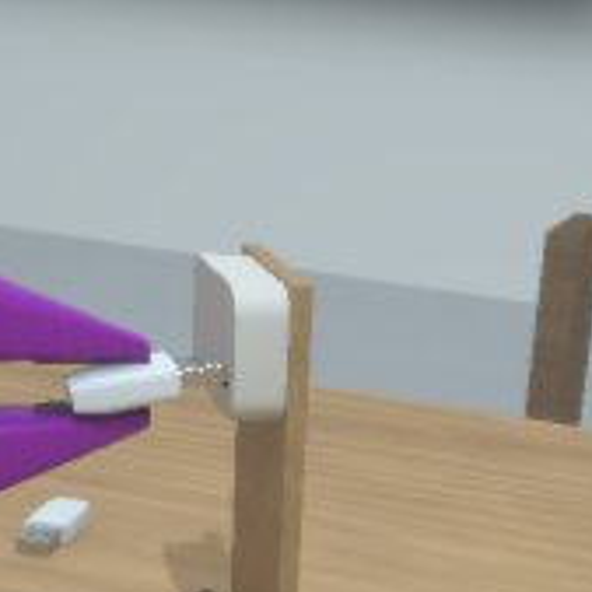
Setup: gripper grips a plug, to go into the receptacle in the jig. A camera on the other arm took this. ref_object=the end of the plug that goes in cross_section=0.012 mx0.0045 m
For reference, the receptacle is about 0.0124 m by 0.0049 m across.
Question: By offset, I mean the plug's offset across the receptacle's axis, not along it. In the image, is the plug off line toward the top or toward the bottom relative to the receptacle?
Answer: Toward the top

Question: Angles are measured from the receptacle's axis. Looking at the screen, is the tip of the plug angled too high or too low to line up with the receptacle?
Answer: Too high

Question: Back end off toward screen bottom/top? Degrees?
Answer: Toward screen bottom, 9°
